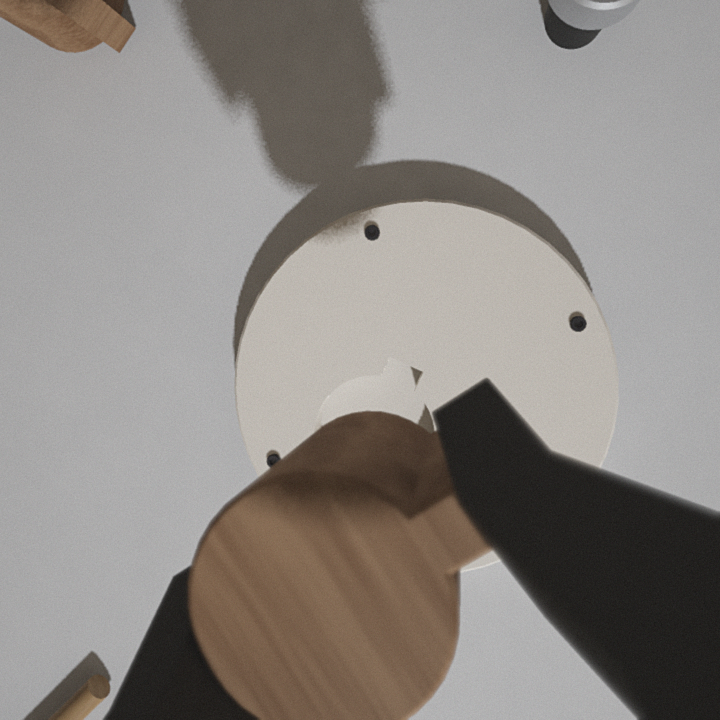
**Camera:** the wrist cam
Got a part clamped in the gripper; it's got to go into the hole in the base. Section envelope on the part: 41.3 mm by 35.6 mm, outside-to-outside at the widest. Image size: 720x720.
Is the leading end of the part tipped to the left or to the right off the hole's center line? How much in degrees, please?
Right, 3.4°
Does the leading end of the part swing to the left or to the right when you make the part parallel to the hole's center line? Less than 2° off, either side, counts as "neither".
Left
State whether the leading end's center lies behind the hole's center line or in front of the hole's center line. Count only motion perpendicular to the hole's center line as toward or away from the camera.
In front
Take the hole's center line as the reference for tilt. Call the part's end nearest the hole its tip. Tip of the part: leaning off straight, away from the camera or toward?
Away
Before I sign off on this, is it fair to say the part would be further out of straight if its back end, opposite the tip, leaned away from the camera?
No
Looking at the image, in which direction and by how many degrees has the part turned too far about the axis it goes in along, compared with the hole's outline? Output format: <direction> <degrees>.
clockwise 31.5
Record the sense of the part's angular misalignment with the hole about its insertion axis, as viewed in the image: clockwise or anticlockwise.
clockwise
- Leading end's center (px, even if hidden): (373, 495)
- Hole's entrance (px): (374, 435)
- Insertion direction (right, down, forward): [0.13, -0.14, 0.98]
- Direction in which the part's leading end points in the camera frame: [0.17, -0.08, 0.98]
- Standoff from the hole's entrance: 61.5 mm
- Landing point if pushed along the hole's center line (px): (394, 423)
